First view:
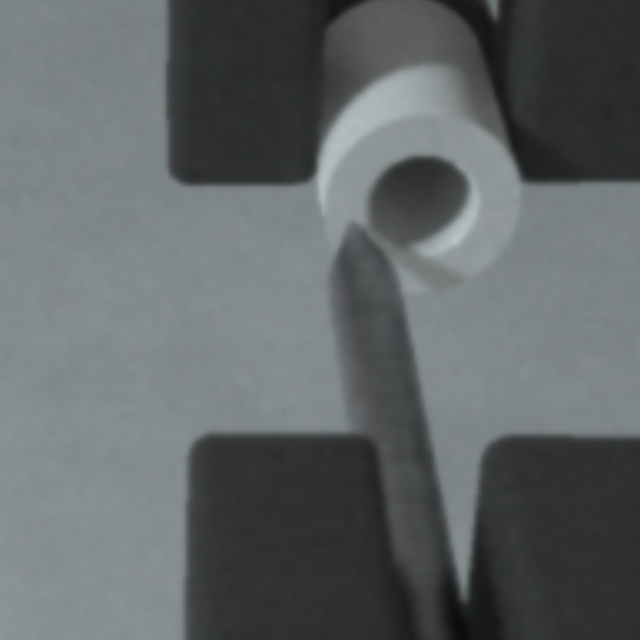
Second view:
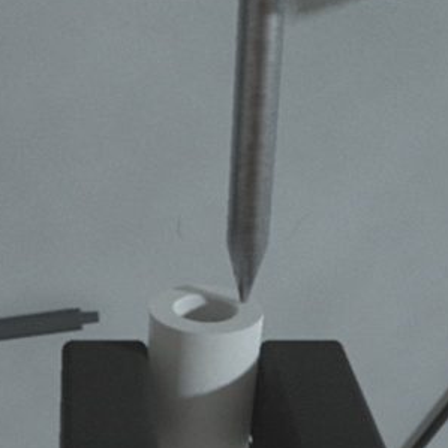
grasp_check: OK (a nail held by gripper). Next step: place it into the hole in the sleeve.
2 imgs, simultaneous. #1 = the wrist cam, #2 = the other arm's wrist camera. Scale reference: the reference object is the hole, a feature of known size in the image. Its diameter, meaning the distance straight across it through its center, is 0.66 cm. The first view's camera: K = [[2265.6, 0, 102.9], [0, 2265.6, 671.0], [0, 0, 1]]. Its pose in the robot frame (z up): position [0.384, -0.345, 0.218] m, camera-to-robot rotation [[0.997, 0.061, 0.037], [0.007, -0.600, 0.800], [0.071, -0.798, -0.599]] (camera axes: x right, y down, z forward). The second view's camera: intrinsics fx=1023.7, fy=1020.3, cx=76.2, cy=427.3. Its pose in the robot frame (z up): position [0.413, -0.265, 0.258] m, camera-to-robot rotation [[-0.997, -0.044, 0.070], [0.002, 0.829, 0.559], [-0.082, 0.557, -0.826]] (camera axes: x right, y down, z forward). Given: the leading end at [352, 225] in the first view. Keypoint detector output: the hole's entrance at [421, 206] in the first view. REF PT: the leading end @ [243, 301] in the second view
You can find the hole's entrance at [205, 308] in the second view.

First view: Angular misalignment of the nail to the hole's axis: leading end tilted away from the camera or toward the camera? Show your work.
If it were straight, the nail would be seen about 28° from end-on
It's seen about 32° from end-on
Its rear end leans 32 - 28 = 4° away from the camera, so its leading end points toward the camera
Final answer: Toward

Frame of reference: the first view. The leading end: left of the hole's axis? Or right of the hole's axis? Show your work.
Leading end at [352, 225], hole at [421, 206]
Gap along the axis ≈ 0.2 mm
Pushed straight in, it lands at [352, 224]
Its miss has a component of 71.7 px left
Scale that way ≈ 15.94 px/mm
Offset = 71.7 / 15.94 = 4.5 mm
Final answer: Left

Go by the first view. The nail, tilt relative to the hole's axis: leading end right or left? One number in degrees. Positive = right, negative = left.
0
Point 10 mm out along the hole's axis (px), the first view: [438, 282]
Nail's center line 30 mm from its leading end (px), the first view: [404, 521]
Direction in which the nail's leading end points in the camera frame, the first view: [-0.01, -0.68, 0.74]
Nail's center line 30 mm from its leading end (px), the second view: [261, 13]
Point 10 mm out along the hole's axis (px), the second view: [212, 222]
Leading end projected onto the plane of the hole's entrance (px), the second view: [243, 303]

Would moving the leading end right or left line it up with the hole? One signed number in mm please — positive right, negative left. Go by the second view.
-4.1

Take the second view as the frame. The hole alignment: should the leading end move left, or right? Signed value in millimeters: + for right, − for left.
-4.1
